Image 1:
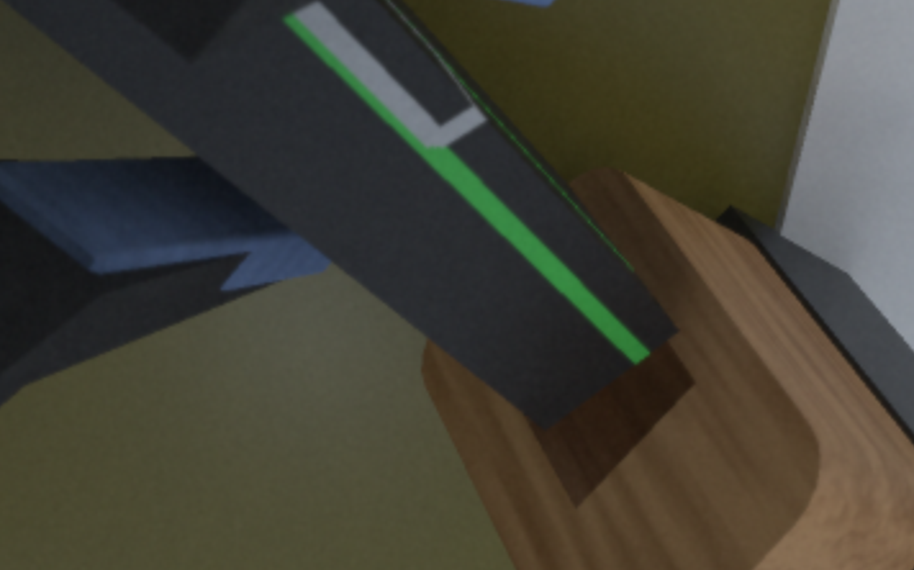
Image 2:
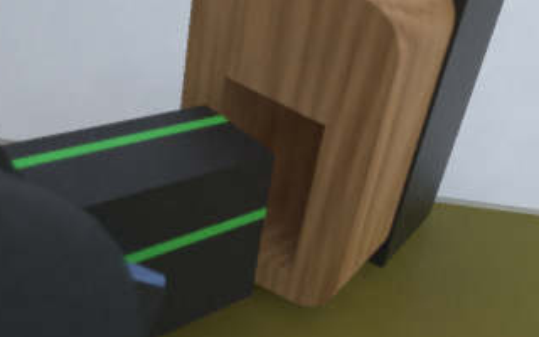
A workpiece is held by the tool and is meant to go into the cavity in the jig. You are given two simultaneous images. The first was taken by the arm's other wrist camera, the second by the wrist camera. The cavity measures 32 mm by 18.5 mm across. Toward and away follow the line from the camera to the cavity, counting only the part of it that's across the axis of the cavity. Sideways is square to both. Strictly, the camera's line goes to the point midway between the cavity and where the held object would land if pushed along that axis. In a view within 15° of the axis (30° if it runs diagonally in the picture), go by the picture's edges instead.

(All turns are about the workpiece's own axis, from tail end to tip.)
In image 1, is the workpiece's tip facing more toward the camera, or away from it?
away
